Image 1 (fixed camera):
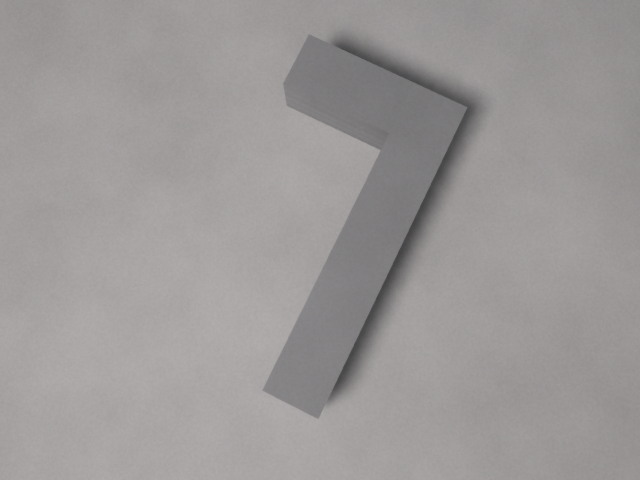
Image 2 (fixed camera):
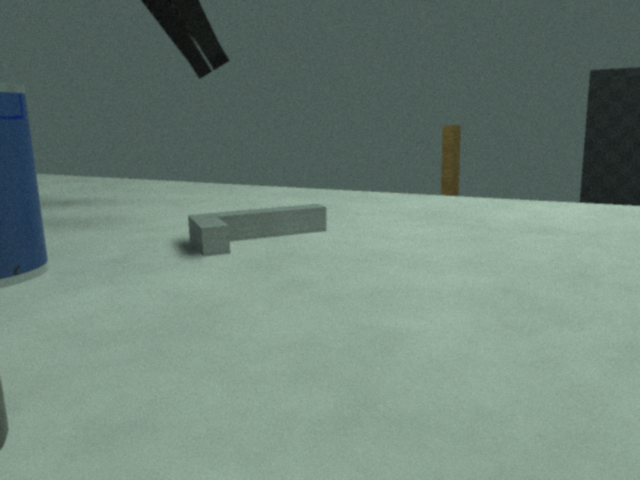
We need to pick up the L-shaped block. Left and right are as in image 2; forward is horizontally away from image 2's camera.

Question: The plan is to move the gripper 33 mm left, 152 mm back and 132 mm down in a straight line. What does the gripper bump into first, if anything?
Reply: The can
